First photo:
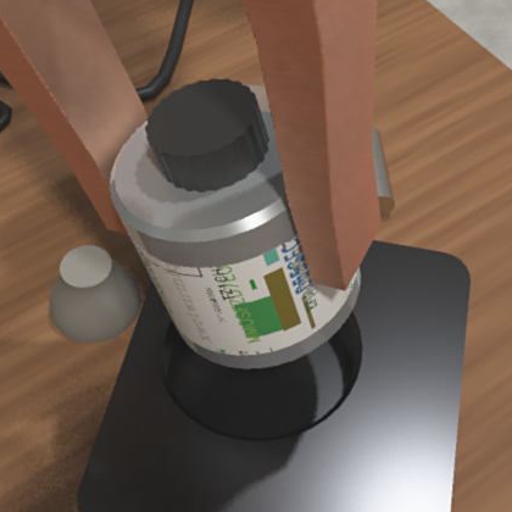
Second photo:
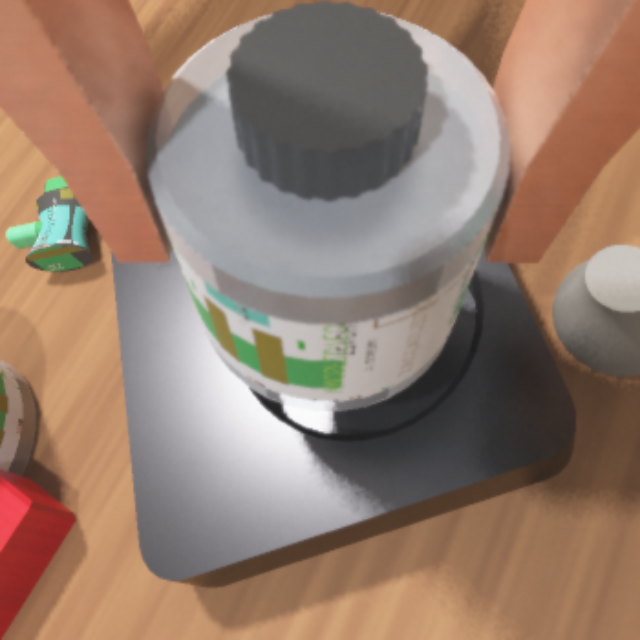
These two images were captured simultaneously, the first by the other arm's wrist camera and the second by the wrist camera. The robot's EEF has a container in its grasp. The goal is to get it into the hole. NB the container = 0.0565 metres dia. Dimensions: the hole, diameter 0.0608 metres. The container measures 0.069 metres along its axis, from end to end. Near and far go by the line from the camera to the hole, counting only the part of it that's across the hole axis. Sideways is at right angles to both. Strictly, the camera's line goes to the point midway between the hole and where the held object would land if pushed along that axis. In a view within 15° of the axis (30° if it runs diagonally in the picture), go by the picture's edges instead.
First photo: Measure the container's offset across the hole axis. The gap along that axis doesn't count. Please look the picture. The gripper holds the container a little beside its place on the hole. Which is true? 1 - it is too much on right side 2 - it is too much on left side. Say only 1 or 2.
1

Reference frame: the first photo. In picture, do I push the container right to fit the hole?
No

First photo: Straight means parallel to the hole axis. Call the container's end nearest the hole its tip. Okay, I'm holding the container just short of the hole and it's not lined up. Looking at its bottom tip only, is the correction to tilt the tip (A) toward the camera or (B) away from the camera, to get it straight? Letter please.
B

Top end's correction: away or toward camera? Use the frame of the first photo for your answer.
toward

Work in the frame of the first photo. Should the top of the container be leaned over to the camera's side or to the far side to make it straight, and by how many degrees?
To the camera's side, 6 degrees.

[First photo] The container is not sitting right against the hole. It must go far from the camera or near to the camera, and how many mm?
Near to the camera, by 4 mm.

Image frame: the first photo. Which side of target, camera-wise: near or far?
Far.

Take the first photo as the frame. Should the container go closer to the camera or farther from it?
Closer

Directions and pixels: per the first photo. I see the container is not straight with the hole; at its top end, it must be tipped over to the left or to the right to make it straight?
It must be tipped to the right.

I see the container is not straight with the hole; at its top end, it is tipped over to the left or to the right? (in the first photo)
It is tipped to the left.

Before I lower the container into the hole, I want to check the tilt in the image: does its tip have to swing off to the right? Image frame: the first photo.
No
